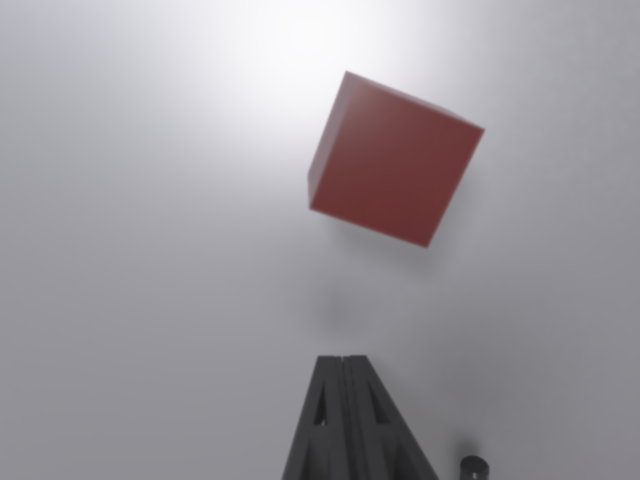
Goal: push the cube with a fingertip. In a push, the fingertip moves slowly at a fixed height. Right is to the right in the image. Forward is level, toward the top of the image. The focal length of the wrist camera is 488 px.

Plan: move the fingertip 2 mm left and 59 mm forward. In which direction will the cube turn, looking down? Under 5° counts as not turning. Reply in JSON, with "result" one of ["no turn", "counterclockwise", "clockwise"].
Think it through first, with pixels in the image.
The push goes from (341, 372) to (337, 144).
In the image, it goes mostly up.
The center of mass is at (384, 154).
The push's line passes left of the center of mass.
Pushing up, left of the center of mass, turns it clockwise.
Answer: {"result": "clockwise"}

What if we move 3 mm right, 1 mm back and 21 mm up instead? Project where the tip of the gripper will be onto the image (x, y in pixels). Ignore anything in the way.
(362, 437)

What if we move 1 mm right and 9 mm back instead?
(343, 400)

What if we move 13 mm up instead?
(345, 408)

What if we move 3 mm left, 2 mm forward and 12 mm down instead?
(329, 338)
